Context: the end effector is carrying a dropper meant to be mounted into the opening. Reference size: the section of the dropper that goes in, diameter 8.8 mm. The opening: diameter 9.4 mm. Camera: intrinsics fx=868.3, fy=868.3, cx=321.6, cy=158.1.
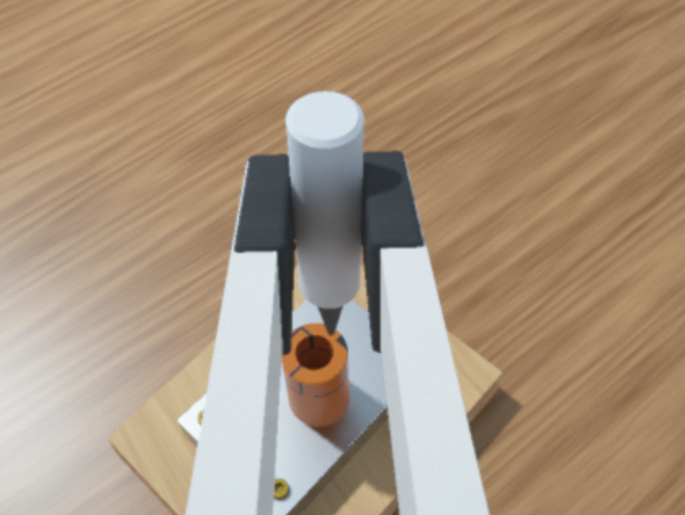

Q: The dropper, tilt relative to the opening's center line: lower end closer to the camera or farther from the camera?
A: Closer

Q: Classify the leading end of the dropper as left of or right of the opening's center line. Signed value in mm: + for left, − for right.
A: -4

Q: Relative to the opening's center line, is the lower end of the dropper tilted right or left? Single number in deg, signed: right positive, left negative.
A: -1

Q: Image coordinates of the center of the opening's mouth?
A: [314, 352]

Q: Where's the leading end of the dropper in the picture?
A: [331, 332]

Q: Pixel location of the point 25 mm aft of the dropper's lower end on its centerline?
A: [329, 273]

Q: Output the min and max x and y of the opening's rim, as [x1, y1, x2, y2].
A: [295, 334, 333, 370]

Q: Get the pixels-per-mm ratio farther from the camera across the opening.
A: 3.7

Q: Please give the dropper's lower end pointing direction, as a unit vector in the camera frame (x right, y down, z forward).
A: [0.02, 0.66, 0.75]

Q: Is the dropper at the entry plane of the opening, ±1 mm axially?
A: No

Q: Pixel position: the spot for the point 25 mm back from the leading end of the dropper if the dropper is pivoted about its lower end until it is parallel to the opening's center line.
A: [326, 276]

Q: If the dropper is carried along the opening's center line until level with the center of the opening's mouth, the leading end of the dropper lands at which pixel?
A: [332, 353]
